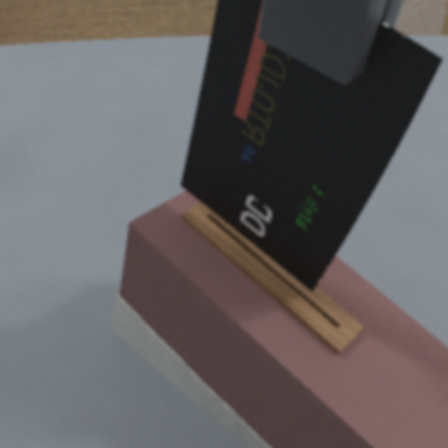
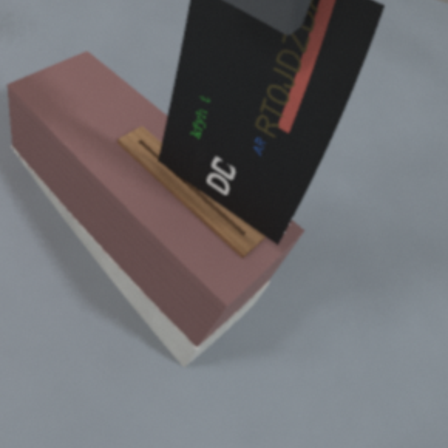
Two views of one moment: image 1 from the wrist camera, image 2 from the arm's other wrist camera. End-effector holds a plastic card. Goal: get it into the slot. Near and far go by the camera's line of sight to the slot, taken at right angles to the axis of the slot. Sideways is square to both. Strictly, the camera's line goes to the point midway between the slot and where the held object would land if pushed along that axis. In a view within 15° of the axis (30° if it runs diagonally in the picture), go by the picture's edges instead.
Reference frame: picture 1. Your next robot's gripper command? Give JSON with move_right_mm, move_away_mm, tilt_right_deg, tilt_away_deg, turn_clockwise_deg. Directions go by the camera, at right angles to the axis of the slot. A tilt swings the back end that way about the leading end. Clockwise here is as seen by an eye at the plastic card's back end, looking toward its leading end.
{"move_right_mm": 11.0, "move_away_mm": -5.4, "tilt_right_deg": -2, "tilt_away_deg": 6, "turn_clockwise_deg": 5}
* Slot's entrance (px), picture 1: (271, 268)
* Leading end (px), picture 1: (244, 236)
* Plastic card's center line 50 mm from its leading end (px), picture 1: (289, 117)
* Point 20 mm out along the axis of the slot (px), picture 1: (289, 224)
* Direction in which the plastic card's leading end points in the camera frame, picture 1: [-0.04, 0.68, 0.73]
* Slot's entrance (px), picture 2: (189, 185)
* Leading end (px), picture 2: (215, 201)
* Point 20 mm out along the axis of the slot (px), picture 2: (201, 148)
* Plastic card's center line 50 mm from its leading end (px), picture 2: (255, 81)
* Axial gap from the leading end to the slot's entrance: 3 mm
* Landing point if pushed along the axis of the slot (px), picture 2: (213, 207)
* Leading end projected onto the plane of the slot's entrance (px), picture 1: (242, 243)
